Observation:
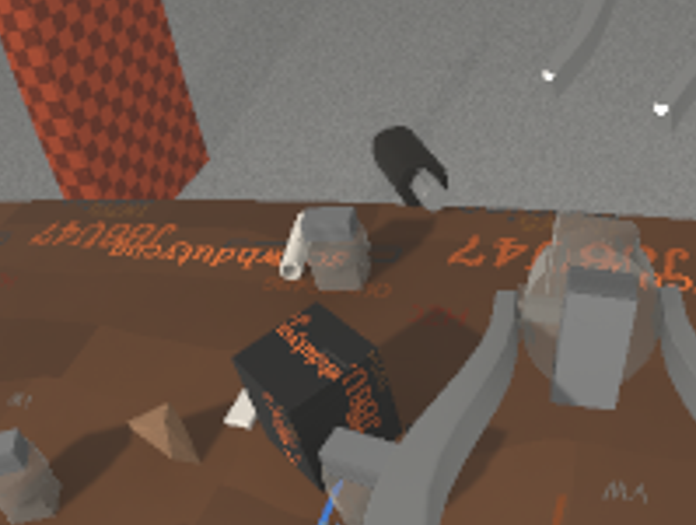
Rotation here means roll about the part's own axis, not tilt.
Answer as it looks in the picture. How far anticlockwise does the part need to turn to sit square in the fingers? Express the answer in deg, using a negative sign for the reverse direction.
+10

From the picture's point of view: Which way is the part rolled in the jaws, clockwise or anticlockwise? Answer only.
clockwise

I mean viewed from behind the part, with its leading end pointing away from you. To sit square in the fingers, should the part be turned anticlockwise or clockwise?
anticlockwise

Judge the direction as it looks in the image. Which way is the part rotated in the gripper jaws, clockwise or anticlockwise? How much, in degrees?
clockwise, 10 degrees
